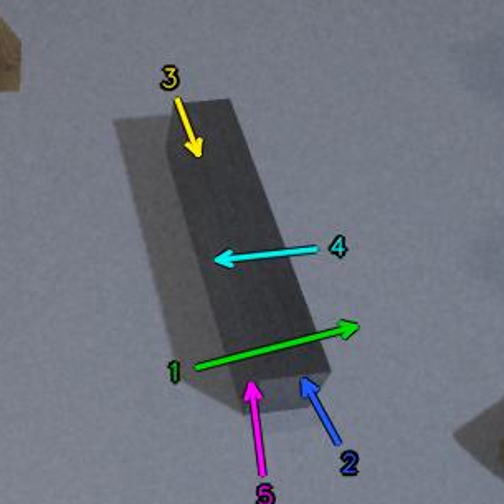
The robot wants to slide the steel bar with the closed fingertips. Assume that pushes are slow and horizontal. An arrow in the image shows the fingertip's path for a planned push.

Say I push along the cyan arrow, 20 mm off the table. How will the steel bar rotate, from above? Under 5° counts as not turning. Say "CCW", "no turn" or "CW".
CW

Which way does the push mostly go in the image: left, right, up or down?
left

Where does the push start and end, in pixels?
From [315, 249] to [217, 260]
